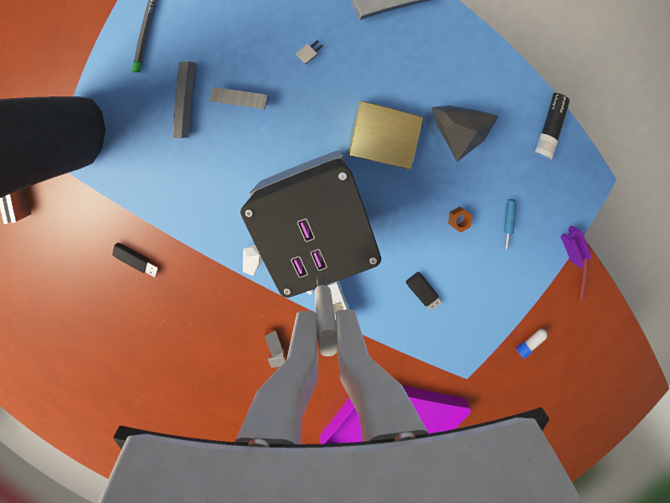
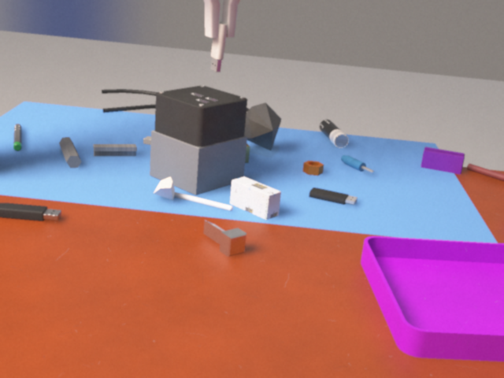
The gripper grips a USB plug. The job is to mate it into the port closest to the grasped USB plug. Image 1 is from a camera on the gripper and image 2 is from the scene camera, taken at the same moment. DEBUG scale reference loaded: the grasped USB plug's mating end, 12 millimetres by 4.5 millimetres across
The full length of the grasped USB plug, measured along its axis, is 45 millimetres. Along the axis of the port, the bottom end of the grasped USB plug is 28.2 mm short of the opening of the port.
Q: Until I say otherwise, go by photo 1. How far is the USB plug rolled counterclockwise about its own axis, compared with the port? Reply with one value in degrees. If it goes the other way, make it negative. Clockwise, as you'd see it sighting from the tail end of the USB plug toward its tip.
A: -19
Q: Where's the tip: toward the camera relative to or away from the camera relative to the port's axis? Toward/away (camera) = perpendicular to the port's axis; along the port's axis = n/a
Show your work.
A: Photo 1: tip at (321, 285), port at (318, 260)
Photo 2: tip at (215, 70), port at (211, 99)
Let g be the gap along the axis, d the offset away from photo 1's camera, and s the offset to the right in photo 1
s ≈ 1.0 mm
In photo 1 it looks 13.3 mm out along the axis: 0.41 g + 0.91 d - 0.01 s = 13.3
In photo 2 it looks 27.1 mm out along the axis: 0.97 g - 0.21 d + 0.11 s = 27.1
Solving: g = 28.2 mm, d = 1.9 mm
So: away
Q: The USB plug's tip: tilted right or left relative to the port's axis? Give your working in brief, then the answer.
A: Tip at (321, 285)
30 mm back along its center line: (325, 321)
If it were straight, that would be at (323, 318)
The difference has a component of 2.5 px right
At about 2.29 px/mm, that's 2.5 / 2.29 = 1.1 mm
Its tail end leans asin(1.1 / 30) = 2° that way, so its tip points left
So: left
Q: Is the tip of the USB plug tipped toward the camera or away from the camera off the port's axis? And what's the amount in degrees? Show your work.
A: Tip at (321, 285)
30 mm back along its center line: (325, 321)
If it were straight, that would be at (323, 318)
The difference has a component of 2.7 px away from the camera
At about 1.85 px/mm, that's 2.7 / 1.85 = 1.5 mm
Its tail end leans asin(1.5 / 30) = 3° that way, so its tip points toward the camera
So: 3 degrees toward
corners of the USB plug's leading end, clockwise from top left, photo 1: (316, 275), (325, 275), (326, 294), (317, 295)
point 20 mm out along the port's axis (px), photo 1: (319, 275)
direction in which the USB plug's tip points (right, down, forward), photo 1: [-0.10, -0.43, 0.90]
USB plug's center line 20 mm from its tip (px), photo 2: (218, 49)
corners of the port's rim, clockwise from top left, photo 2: (205, 98), (208, 97), (218, 100), (214, 101)
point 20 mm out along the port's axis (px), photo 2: (213, 78)
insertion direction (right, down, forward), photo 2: [-0.08, 0.93, 0.36]
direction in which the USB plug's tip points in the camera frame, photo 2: [-0.14, 0.91, 0.38]
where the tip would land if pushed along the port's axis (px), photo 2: (213, 99)
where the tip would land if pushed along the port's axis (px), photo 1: (320, 262)
